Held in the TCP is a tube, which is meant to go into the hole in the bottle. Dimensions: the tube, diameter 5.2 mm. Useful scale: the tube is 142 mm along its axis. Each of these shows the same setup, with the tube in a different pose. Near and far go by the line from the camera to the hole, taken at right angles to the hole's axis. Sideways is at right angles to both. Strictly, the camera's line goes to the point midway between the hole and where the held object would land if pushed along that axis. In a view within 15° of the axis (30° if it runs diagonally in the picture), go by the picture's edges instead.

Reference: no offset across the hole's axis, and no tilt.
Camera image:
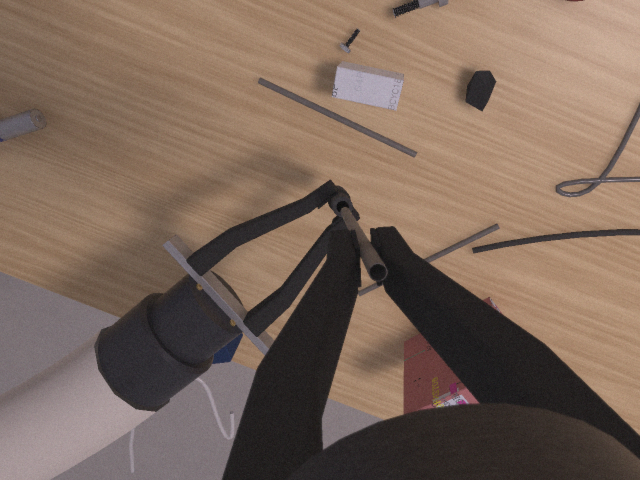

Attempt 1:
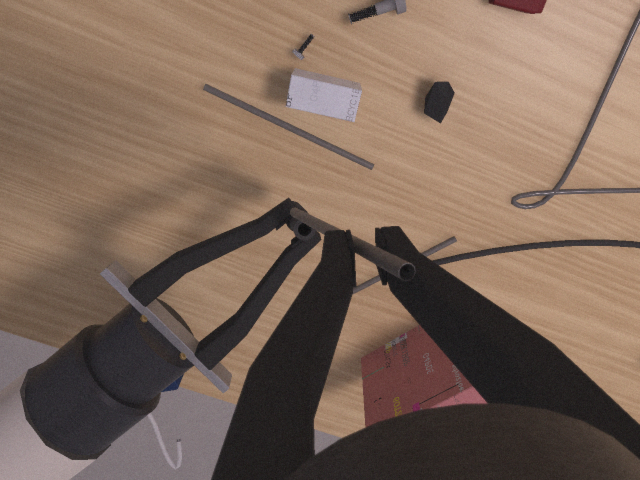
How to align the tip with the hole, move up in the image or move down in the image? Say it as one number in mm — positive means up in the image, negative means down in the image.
-9.8
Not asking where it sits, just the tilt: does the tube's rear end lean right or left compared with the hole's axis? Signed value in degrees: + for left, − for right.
-8
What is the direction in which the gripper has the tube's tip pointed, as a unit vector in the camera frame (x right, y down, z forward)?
[-0.27, -0.17, 0.95]

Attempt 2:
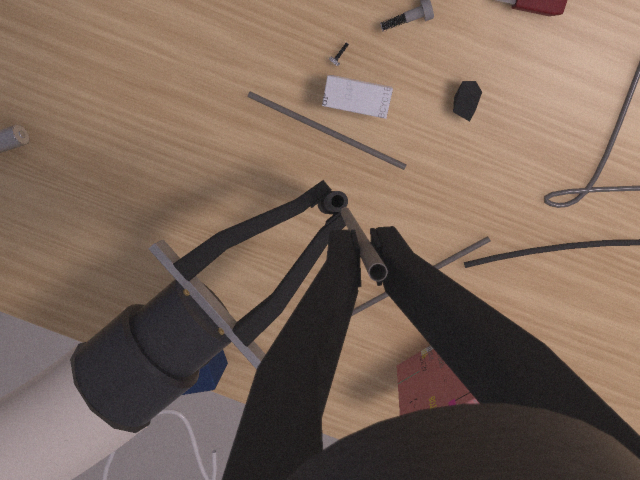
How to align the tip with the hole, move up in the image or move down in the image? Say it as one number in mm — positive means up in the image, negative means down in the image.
6.1
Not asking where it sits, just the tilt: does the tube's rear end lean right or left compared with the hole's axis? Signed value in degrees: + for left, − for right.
2
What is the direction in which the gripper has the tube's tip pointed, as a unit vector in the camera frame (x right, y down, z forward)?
[-0.01, -0.17, 0.99]

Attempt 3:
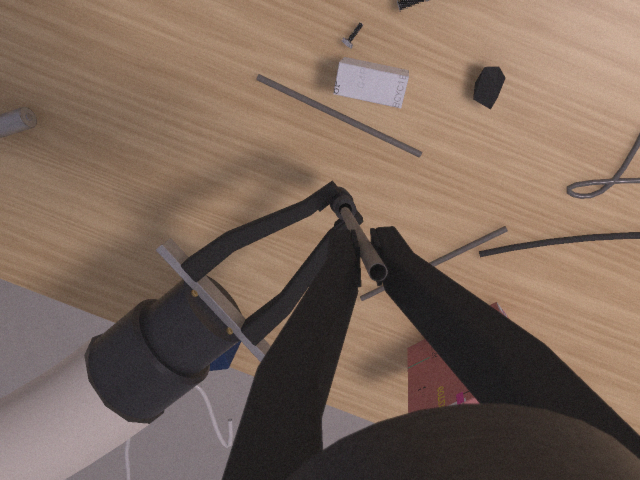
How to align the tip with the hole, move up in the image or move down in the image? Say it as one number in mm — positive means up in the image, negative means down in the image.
0.1
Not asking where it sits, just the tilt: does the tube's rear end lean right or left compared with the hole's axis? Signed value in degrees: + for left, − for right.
0
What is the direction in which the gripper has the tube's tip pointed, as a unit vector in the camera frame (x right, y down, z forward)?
[-0.01, -0.17, 0.99]

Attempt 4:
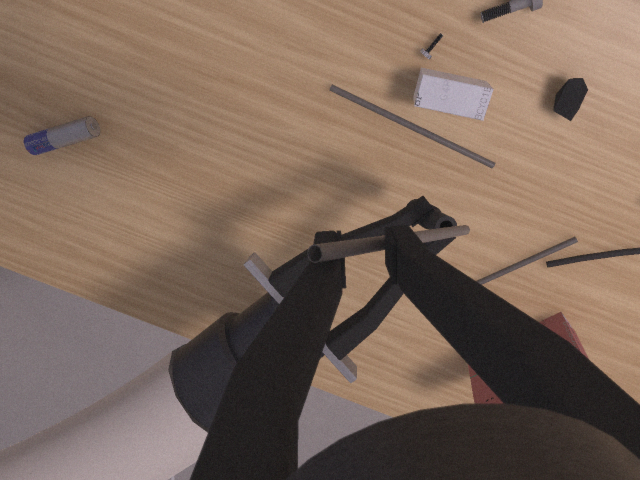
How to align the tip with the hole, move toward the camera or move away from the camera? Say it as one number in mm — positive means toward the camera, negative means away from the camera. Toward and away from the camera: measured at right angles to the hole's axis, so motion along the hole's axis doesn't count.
2.9
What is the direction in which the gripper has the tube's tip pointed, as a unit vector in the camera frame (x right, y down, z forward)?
[0.54, -0.06, 0.84]

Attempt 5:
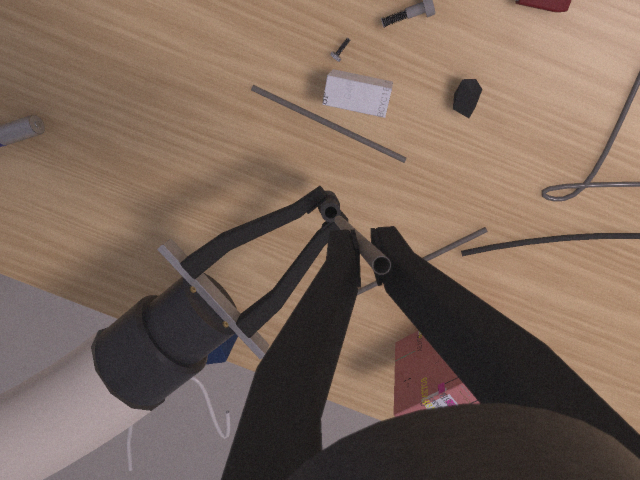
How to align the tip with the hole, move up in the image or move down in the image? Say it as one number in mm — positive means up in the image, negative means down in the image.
0.3
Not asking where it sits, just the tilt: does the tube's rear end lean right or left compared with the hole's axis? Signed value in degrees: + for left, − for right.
-2
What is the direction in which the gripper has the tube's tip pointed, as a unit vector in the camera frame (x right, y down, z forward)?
[-0.04, -0.12, 0.99]

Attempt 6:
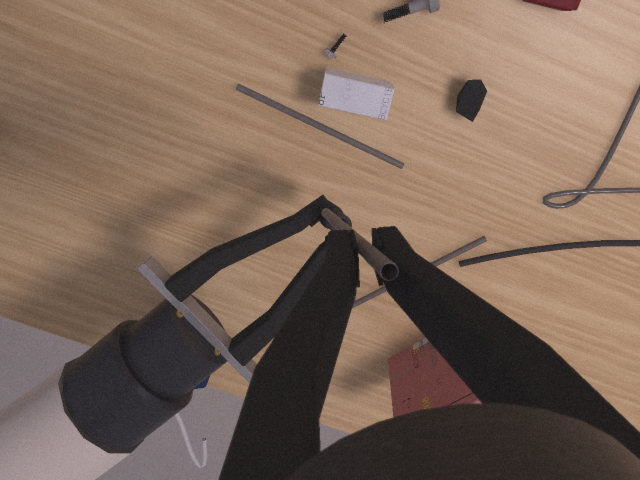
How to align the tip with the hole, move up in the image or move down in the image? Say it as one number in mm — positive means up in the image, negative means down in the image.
-7.2
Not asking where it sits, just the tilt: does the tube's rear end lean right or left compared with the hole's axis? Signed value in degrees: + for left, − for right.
0
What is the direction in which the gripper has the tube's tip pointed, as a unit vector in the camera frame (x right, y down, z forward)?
[-0.11, -0.17, 0.98]

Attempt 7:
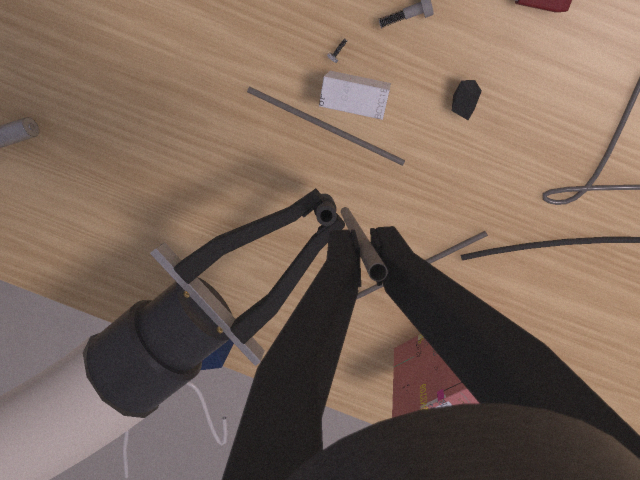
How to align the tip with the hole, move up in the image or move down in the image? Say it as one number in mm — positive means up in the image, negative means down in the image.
-5.6
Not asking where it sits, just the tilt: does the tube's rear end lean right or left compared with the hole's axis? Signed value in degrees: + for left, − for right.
0
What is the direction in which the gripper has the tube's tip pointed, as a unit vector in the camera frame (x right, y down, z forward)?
[-0.01, -0.17, 0.99]
